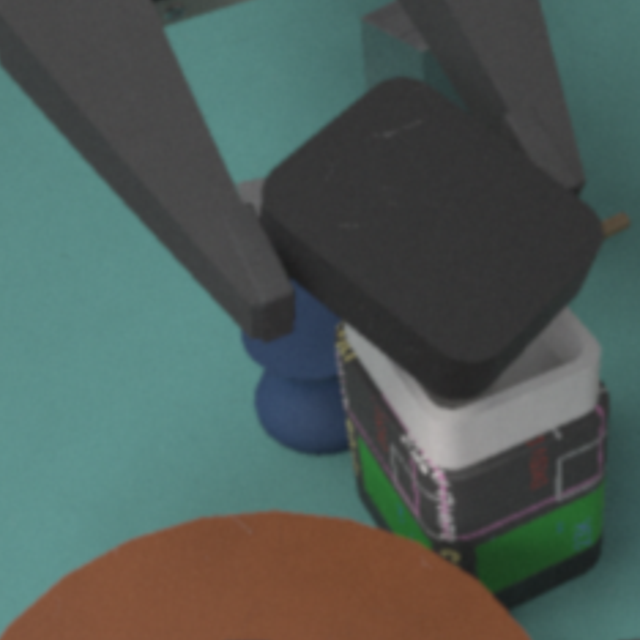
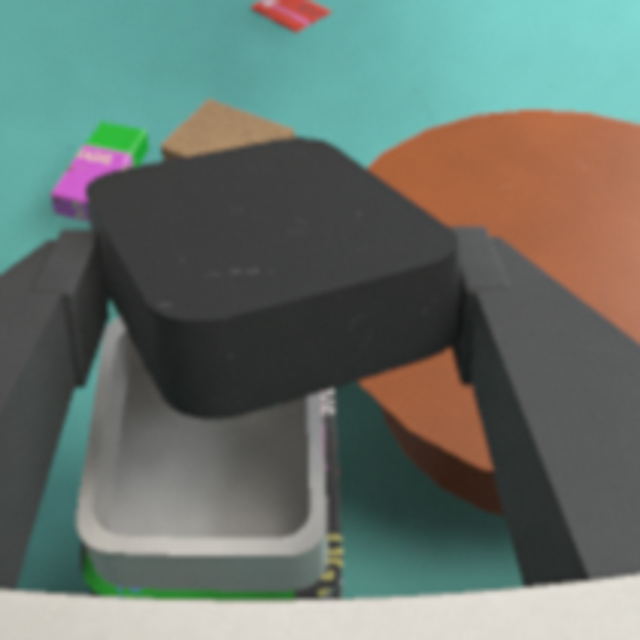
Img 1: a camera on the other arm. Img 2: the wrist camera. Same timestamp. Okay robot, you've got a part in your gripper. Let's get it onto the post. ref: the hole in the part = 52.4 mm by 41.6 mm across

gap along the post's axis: 27 mm
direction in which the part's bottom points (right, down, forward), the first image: [-0.26, 0.45, 0.85]
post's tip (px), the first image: [466, 317]
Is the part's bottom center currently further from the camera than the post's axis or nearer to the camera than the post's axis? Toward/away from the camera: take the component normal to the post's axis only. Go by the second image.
further
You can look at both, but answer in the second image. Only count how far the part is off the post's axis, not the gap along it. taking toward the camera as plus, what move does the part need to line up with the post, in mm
+4 mm
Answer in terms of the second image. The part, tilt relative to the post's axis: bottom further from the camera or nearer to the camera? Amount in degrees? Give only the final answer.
nearer, 19°
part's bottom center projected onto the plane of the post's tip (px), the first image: [430, 352]
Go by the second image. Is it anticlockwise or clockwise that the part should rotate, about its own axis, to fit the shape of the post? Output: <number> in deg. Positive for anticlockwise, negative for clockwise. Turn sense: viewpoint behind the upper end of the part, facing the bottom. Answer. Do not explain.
-24
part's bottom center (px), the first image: [423, 254]
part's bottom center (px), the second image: [263, 300]
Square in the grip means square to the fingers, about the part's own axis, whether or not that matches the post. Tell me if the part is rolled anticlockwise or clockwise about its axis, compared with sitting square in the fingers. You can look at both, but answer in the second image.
anticlockwise
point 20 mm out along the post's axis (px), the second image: [192, 353]
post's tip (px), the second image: [205, 424]
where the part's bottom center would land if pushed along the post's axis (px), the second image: [271, 399]
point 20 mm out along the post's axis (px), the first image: [463, 246]
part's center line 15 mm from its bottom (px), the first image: [434, 211]
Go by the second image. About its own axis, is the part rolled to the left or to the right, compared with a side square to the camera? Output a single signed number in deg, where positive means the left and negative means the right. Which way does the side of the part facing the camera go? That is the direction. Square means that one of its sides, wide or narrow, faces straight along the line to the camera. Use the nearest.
-19
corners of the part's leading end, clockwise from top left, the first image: [241, 239], [391, 111], [600, 271], [461, 418]
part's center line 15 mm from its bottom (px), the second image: [255, 213]
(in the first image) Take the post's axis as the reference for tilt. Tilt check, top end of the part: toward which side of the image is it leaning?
Right
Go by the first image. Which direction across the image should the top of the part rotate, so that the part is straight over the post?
Left
